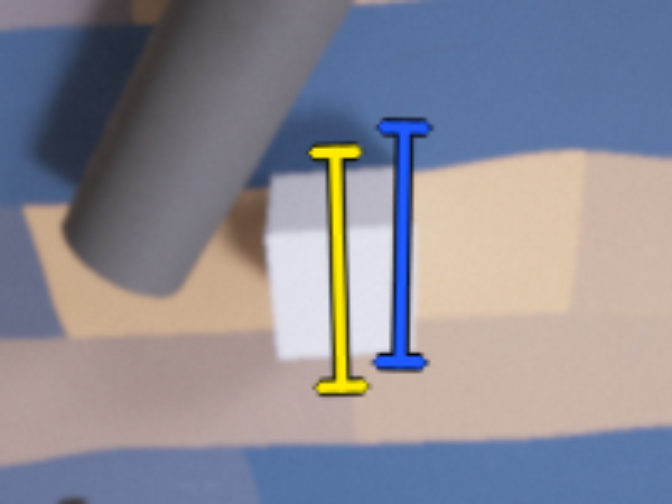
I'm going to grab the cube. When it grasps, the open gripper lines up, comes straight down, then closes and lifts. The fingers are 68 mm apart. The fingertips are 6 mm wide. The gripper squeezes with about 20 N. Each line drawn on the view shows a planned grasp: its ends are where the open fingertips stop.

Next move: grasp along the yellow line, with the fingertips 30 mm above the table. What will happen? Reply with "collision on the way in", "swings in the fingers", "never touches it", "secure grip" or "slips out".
secure grip
